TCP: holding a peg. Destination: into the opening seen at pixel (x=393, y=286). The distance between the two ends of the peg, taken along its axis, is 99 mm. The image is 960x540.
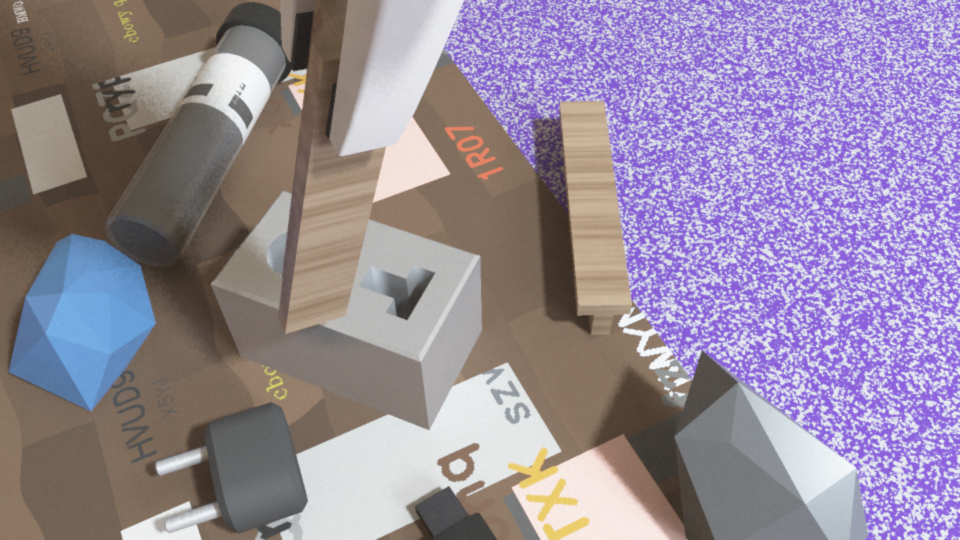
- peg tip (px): [304, 298]
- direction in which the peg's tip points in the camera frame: [-0.24, 0.55, 0.80]
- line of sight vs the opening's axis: 37 degrees
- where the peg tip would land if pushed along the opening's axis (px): [312, 329]
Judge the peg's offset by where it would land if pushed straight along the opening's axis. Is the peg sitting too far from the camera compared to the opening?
No
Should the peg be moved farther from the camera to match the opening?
Yes
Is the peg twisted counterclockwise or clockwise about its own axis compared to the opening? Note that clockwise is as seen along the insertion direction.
clockwise
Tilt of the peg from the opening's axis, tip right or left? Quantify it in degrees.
14 degrees left
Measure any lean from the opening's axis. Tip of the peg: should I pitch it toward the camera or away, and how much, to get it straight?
Toward, 7°
